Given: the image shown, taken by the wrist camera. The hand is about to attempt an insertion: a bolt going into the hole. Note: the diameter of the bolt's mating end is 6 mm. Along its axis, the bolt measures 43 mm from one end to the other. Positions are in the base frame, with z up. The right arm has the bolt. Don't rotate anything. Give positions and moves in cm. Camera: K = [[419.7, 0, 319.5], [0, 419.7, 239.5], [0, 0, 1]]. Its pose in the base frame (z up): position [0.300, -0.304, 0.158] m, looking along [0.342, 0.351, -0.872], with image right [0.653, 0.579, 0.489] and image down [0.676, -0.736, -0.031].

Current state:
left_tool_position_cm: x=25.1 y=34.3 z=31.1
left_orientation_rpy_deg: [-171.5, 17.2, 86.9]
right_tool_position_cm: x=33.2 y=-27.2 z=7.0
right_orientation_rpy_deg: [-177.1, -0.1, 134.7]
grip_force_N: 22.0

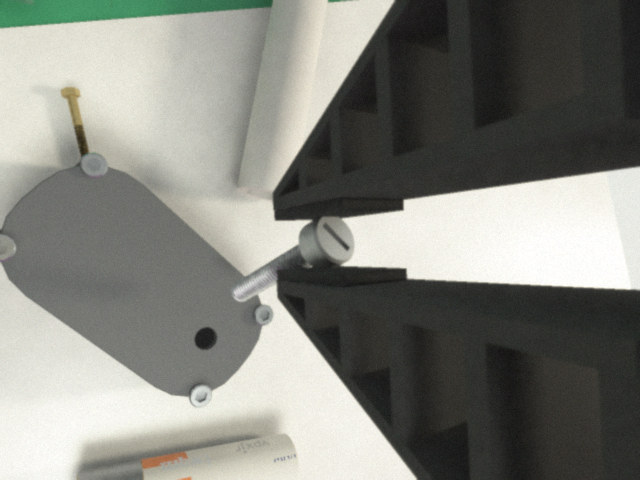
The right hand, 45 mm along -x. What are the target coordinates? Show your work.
Now at x=33.2 y=-27.2 z=7.0
Move by x=-4.5 y=0.0 z=0.0
x: 33.2 - 4.5 = 28.7
y: -27.2 + 0.0 = -27.2
z: 7.0 + 0.0 = 7.0
Answer: x=28.7 y=-27.2 z=7.0
